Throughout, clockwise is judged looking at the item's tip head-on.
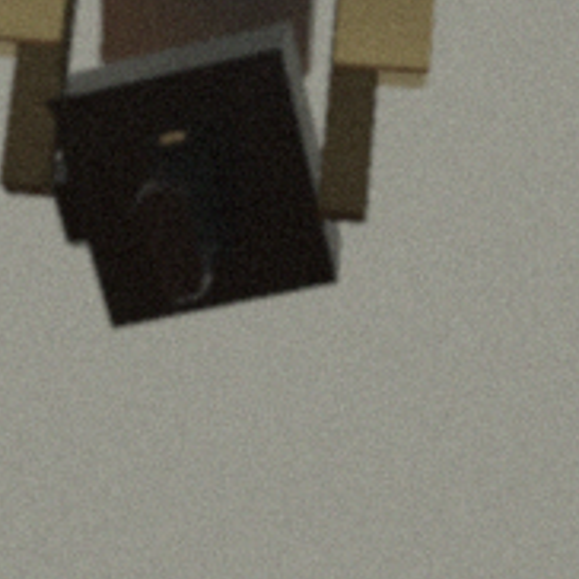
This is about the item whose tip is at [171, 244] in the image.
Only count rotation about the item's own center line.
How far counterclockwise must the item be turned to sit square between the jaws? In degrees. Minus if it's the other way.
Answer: -17
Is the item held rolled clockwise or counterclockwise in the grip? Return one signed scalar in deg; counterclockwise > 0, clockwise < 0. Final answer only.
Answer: 17
